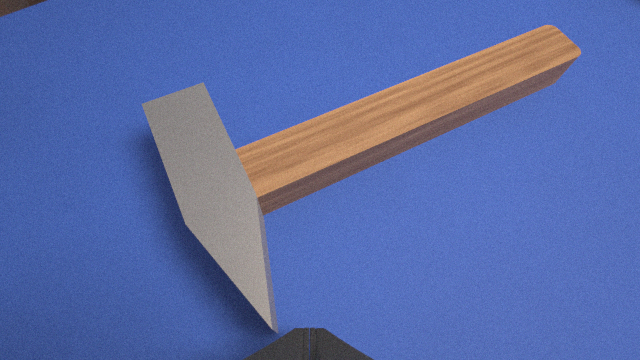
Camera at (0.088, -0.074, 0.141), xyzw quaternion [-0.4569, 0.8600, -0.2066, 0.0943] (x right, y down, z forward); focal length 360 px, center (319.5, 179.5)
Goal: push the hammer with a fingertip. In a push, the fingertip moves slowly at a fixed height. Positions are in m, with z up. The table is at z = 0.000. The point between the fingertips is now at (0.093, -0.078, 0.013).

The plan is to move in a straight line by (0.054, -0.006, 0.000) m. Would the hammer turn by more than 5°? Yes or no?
Yes

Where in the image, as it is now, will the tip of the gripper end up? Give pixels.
(245, 200)

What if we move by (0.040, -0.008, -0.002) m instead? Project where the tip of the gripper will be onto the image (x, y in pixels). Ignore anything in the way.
(268, 228)
